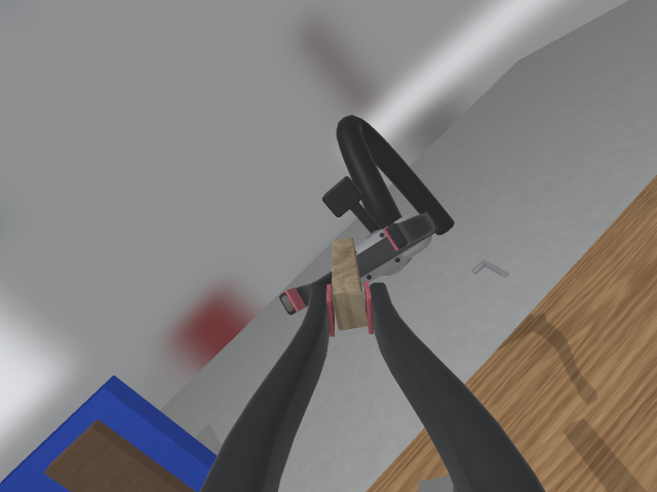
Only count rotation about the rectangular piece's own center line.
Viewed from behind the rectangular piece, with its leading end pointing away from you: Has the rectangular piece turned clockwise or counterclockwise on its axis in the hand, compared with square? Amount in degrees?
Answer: counterclockwise, 6.2°

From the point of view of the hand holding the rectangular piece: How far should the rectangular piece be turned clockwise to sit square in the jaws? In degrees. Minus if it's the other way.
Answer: 6.2
